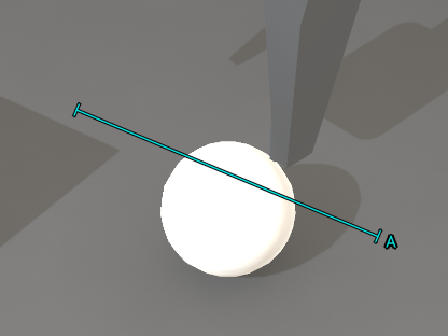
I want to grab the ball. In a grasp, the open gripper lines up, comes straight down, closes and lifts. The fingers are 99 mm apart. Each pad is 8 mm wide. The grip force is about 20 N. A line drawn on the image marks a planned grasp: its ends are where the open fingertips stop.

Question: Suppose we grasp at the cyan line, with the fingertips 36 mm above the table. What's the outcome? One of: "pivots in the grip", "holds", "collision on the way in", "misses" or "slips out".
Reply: slips out
